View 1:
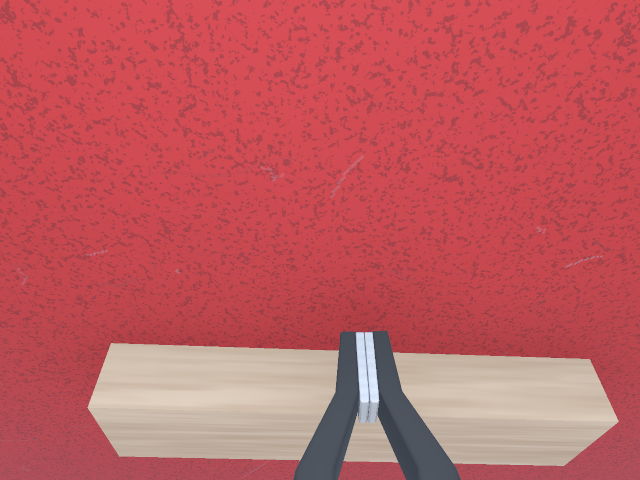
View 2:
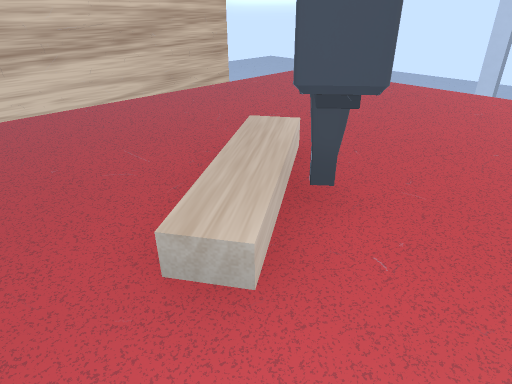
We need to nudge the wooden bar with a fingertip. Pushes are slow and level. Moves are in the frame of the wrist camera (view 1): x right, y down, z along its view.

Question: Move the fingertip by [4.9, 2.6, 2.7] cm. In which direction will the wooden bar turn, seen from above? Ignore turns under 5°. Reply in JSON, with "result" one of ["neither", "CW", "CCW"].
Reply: {"result": "CW"}

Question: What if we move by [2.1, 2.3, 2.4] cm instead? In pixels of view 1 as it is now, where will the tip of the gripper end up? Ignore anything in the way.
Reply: [415, 392]
